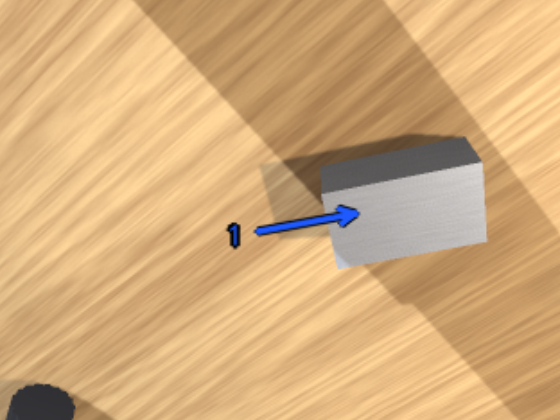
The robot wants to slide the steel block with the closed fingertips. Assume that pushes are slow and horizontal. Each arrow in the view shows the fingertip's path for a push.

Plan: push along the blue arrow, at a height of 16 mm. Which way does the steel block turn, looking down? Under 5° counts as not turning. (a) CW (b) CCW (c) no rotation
c
